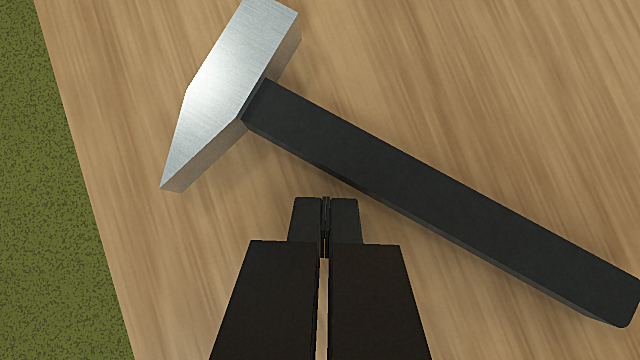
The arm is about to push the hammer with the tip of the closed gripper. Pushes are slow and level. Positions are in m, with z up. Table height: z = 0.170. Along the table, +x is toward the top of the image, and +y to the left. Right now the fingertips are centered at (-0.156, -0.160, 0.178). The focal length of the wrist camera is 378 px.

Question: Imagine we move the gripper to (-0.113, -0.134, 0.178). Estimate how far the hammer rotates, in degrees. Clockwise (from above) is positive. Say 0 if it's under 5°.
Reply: -20

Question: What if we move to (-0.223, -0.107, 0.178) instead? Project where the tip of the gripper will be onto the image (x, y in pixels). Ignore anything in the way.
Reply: (209, 359)
